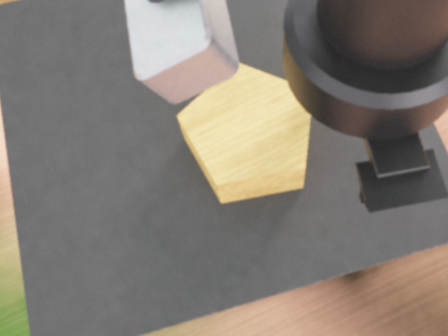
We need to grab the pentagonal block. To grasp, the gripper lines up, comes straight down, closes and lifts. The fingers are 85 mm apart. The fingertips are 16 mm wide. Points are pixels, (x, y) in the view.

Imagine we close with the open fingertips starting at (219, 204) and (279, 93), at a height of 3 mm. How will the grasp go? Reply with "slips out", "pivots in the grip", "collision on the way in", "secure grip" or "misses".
secure grip
